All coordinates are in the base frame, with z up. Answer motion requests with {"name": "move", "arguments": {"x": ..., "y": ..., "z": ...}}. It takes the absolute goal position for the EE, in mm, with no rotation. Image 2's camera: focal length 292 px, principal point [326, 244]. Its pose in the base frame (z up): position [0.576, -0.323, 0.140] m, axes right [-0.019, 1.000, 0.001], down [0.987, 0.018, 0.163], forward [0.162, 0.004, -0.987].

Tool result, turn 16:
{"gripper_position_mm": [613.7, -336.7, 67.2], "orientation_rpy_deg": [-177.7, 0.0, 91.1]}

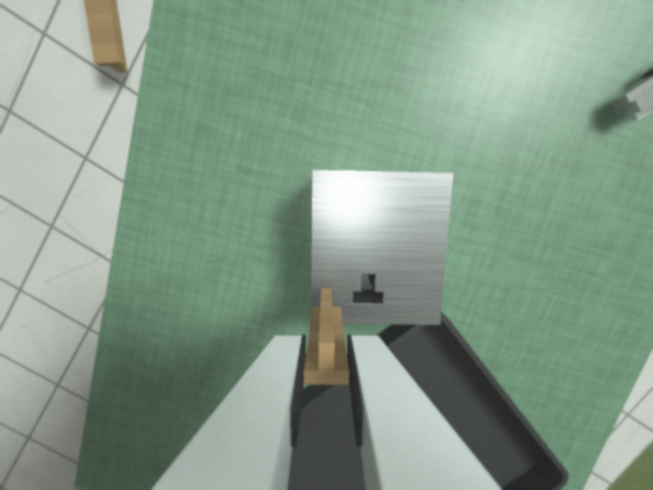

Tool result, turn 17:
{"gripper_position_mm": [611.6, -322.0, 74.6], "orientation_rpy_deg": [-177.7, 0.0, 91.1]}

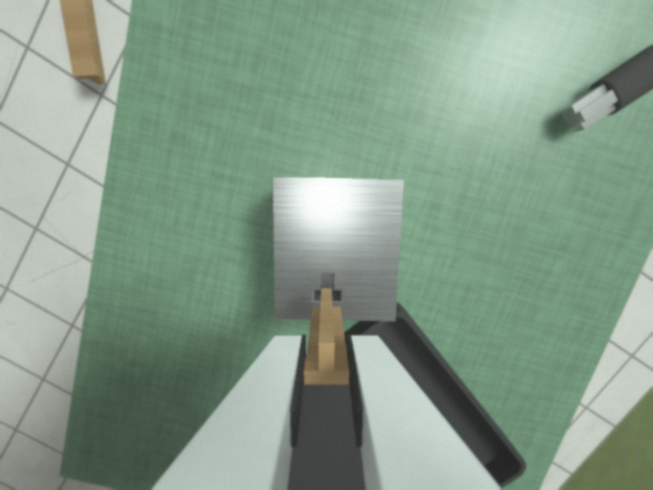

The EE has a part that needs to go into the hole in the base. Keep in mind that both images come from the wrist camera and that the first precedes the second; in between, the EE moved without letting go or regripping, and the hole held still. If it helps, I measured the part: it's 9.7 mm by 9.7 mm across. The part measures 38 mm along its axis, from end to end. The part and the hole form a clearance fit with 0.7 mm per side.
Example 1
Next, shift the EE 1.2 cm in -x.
{"name": "move", "arguments": {"x": 599.6, "y": -322.0, "z": 74.6}}
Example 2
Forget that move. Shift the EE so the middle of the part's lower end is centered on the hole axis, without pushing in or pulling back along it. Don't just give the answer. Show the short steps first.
Now at [611.6, -322.0, 74.6]
Move by [-0.8, 0.4, 0.0]
x: 611.6 - 0.8 = 610.8
y: -322.0 + 0.4 = -321.6
z: 74.6 + 0.0 = 74.6
Final answer: {"name": "move", "arguments": {"x": 610.8, "y": -321.6, "z": 74.6}}
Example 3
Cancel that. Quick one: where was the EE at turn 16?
[613.7, -336.7, 67.2]
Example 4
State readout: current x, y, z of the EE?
[611.6, -322.0, 74.6]
